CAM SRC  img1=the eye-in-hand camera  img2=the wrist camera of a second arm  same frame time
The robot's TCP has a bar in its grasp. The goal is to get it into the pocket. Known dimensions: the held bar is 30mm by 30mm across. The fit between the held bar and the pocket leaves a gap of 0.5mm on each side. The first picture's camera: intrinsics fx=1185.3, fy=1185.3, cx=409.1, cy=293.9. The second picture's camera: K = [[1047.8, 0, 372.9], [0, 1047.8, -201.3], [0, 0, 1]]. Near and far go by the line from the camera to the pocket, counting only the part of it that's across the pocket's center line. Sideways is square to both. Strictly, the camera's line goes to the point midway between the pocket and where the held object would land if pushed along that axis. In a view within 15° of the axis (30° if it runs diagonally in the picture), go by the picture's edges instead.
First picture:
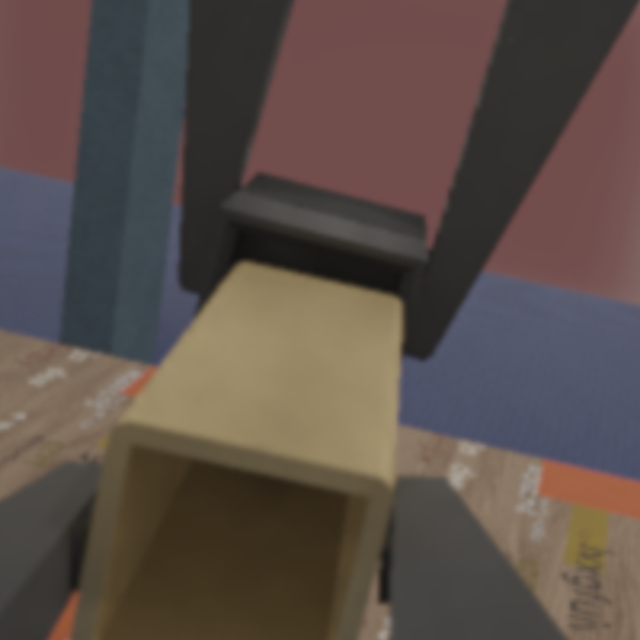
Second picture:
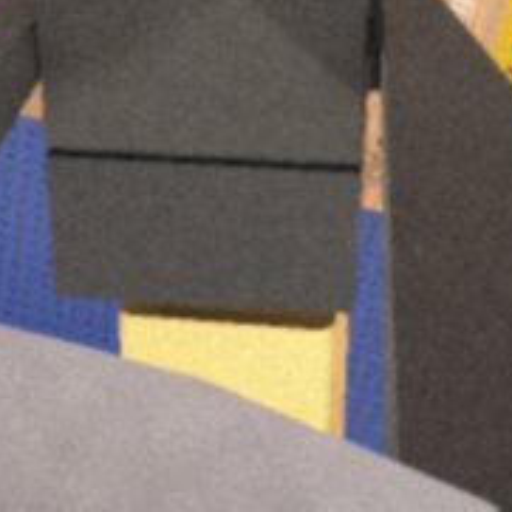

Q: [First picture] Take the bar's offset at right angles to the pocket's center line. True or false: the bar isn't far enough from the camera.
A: False
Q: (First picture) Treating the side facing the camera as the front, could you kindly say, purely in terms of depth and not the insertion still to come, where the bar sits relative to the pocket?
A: Behind it
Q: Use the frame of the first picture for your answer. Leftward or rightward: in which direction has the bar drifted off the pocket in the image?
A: Rightward
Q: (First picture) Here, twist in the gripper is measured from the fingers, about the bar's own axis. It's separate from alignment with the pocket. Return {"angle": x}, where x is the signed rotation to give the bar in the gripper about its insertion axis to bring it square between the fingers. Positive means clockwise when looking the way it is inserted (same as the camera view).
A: {"angle": -11}
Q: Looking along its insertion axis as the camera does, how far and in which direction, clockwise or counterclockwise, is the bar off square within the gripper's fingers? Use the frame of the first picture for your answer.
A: It's 11° clockwise off square in the fingers.
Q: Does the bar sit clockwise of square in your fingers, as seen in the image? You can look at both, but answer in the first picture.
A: Yes
